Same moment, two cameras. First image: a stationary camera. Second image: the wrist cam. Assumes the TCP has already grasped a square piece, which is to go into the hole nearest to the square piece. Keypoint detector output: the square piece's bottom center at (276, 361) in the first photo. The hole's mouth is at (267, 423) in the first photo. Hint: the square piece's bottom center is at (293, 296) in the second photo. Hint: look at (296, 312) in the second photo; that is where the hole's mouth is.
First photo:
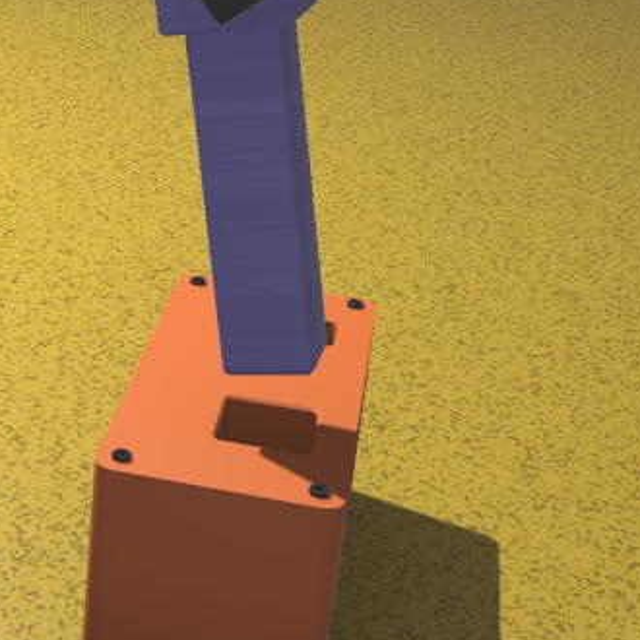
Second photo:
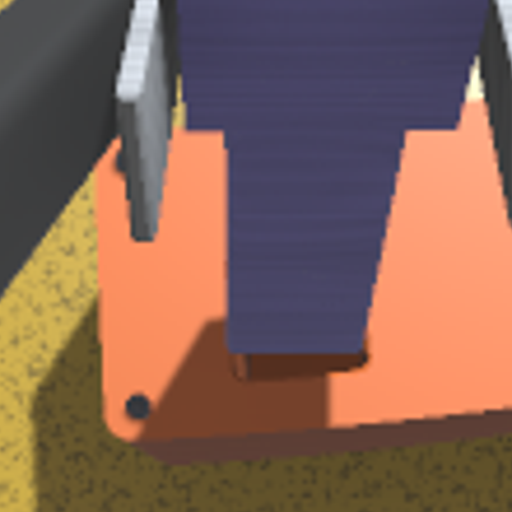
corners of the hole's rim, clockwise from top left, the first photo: (227, 395), (319, 410), (310, 454), (213, 437)
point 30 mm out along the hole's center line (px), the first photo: (281, 301)
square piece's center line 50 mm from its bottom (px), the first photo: (252, 138)
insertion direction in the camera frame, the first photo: [-0.04, 0.93, 0.37]
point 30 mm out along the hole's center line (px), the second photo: (289, 276)
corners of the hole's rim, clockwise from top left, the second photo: (226, 255), (355, 244), (368, 368), (235, 380)
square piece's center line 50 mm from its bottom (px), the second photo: (307, 138)
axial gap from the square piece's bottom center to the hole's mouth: 15.6 mm
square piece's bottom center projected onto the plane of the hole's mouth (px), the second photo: (297, 314)
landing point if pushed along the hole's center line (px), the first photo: (269, 424)
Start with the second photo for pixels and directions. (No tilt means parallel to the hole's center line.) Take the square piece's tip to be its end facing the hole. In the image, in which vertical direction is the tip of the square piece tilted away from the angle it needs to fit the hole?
Down
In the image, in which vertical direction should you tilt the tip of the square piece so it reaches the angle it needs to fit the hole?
Up
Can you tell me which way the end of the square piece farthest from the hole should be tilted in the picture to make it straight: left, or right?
Left
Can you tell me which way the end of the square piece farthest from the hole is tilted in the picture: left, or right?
Right
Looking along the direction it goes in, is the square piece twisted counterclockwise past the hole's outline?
No.
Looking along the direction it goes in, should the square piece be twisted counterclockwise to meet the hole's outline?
Yes.
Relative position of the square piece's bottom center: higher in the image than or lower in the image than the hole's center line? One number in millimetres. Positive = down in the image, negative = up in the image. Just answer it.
0.3
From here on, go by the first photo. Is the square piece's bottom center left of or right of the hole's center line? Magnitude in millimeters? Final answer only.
right, 0.3 mm
